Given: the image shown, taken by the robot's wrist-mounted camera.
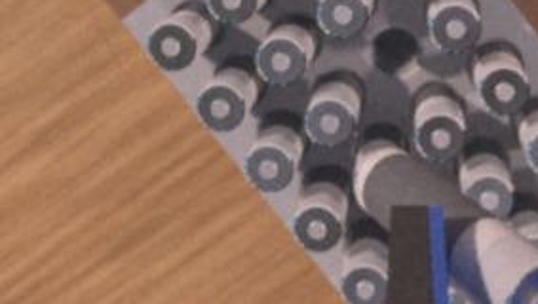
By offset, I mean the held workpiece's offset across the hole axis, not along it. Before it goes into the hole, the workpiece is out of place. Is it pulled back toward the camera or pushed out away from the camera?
Pushed out
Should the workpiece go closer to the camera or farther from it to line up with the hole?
Closer
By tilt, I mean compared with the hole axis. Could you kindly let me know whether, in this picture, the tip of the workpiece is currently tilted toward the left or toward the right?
The tip is tilted toward the left.
